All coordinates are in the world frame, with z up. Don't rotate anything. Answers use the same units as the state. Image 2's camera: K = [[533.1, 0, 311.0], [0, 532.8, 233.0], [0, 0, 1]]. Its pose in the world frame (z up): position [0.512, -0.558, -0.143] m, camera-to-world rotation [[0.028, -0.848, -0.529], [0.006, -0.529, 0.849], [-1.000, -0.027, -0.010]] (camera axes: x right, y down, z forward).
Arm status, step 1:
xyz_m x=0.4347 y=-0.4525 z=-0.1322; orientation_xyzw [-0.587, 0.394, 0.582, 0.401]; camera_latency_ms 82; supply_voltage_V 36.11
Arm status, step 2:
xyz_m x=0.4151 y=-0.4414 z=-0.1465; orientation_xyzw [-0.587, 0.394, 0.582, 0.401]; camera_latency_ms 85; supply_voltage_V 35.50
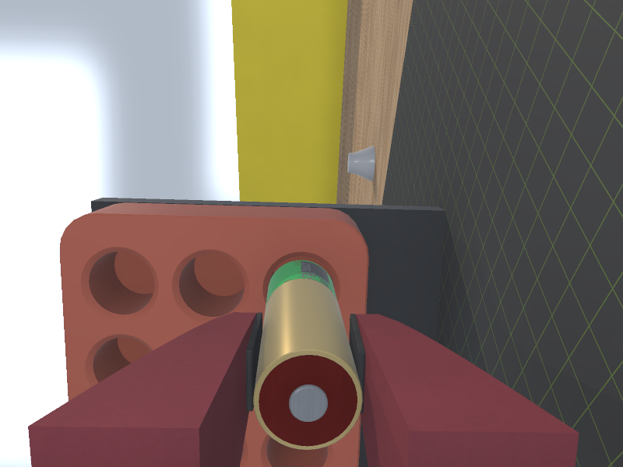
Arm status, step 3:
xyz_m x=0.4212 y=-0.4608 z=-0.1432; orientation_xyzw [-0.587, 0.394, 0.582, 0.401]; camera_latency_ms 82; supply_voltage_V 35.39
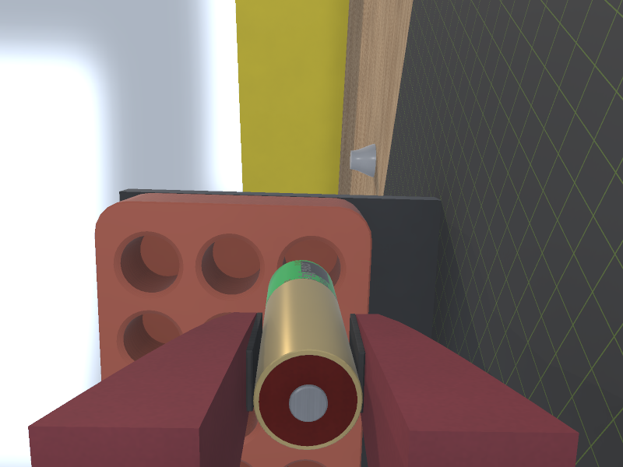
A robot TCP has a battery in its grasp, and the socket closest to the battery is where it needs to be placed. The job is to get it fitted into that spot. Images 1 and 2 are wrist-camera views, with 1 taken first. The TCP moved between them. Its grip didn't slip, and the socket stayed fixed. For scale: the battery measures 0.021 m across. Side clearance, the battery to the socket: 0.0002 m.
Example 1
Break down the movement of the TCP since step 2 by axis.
x=0.0061 y=-0.0194 z=0.0033

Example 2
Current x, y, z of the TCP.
x=0.4212 y=-0.4608 z=-0.1432

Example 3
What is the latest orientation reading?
[-0.587, 0.394, 0.582, 0.401]
